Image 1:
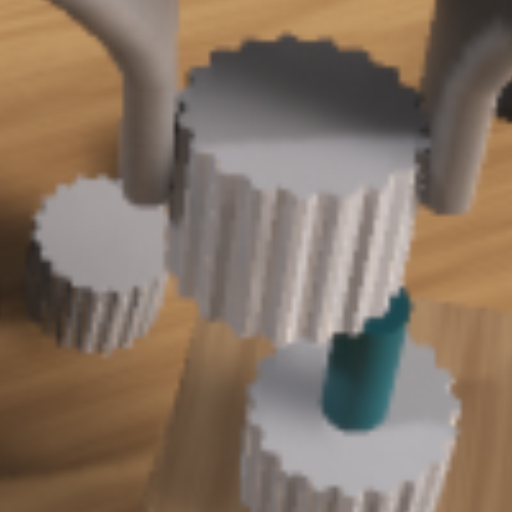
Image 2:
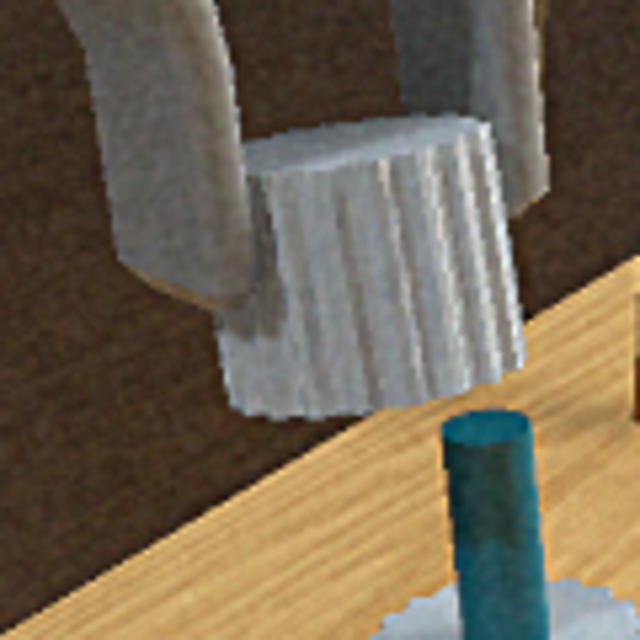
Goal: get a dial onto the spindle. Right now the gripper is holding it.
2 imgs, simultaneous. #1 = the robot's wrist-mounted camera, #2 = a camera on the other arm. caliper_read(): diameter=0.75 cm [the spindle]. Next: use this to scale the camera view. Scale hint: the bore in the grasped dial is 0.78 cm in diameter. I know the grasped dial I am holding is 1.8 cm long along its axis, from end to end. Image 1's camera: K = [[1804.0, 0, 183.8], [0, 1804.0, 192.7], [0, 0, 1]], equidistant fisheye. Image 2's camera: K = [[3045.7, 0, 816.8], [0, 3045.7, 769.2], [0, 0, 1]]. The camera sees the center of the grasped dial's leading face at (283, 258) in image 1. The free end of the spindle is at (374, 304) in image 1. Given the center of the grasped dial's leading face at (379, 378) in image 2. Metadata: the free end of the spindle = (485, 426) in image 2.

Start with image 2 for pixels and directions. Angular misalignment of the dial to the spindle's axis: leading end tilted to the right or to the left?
Right
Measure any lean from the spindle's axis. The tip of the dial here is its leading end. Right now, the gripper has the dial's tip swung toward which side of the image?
Right
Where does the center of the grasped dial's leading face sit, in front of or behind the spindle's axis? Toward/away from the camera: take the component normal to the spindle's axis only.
In front
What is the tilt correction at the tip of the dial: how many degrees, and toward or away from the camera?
9° away from the camera
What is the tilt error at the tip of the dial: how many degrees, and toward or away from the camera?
9° toward the camera
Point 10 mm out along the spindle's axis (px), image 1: (386, 244)
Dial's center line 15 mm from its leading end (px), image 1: (300, 140)
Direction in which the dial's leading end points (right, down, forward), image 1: [-0.07, 0.74, 0.67]
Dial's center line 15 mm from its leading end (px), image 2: (345, 188)
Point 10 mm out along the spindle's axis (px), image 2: (474, 310)
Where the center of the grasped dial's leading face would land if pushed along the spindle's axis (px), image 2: (389, 462)
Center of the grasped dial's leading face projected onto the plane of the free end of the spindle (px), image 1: (278, 300)
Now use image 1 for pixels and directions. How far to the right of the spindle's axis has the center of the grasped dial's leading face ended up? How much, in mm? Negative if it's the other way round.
-9.6
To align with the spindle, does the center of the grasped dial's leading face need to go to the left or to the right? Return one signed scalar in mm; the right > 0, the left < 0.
9.6
